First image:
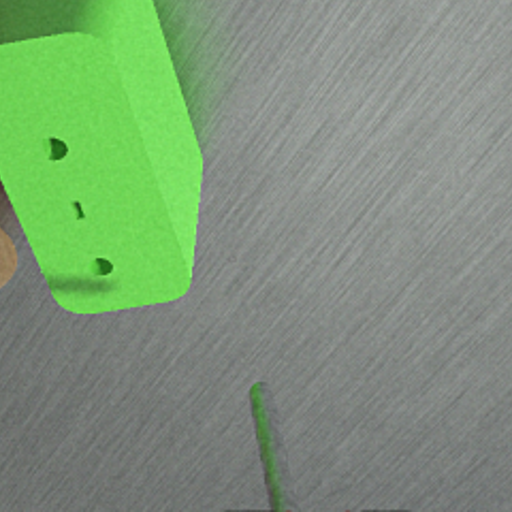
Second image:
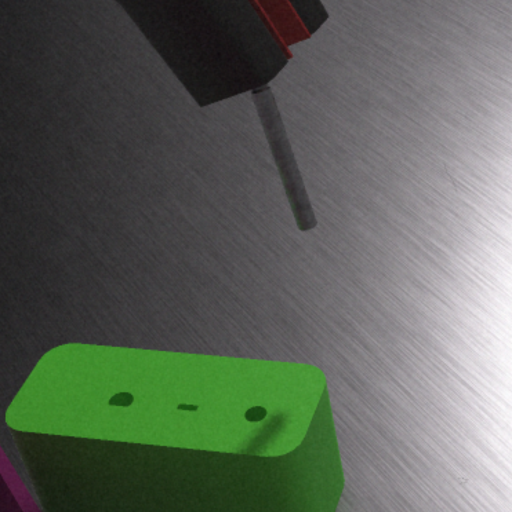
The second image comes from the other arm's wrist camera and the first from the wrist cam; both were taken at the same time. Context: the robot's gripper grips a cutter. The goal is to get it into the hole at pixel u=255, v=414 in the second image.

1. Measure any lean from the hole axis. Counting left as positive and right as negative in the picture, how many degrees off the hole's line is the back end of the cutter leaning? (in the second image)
8°
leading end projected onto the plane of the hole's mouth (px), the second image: (325, 320)
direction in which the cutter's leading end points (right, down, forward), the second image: [0.26, 0.89, 0.38]
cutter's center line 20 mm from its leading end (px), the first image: (280, 487)
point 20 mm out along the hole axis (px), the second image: (237, 340)
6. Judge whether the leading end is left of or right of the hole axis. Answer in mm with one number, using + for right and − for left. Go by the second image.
17.9
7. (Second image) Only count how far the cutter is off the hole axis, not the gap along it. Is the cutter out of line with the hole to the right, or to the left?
right
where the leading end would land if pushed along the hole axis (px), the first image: (262, 264)
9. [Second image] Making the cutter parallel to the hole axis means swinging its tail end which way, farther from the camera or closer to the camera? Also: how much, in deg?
closer, 18°
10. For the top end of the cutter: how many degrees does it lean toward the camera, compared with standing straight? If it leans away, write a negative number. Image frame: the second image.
-18°
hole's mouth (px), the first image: (100, 266)
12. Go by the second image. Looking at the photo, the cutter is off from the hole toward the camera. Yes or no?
No
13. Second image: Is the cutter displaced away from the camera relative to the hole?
Yes
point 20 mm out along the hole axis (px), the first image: (80, 365)
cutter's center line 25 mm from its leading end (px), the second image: (268, 113)
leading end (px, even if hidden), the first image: (260, 391)
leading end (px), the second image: (308, 227)
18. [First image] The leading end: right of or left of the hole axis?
right
